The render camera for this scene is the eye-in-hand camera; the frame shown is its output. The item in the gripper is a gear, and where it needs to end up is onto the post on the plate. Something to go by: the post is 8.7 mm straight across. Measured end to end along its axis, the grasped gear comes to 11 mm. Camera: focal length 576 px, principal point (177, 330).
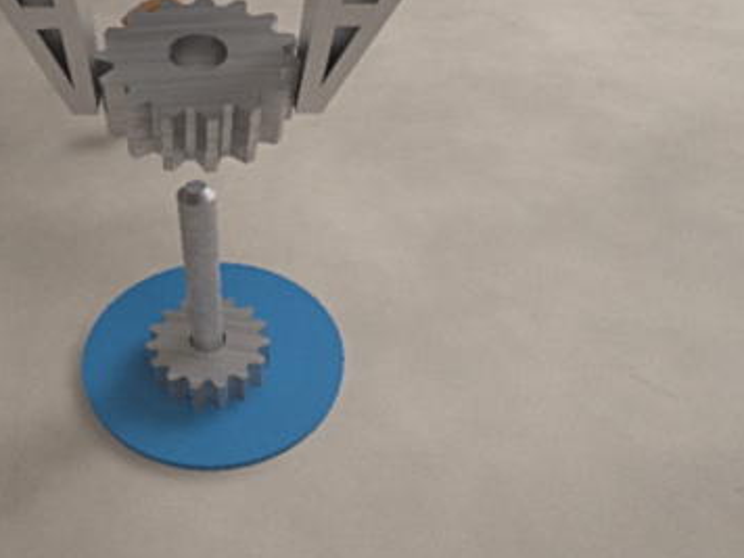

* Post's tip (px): (195, 186)
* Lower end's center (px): (197, 105)
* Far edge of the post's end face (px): (195, 180)
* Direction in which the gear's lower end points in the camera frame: [0.02, 0.51, 0.86]
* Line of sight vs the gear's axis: 52 degrees
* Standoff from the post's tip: 21 mm
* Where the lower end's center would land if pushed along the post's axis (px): (203, 199)
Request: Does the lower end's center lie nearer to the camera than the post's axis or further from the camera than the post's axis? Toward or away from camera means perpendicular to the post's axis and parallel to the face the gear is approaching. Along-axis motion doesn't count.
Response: Nearer
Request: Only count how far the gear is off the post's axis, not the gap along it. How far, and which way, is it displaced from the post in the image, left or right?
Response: 1 mm right
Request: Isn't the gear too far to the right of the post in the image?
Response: Yes
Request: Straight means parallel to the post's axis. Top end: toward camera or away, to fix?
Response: away
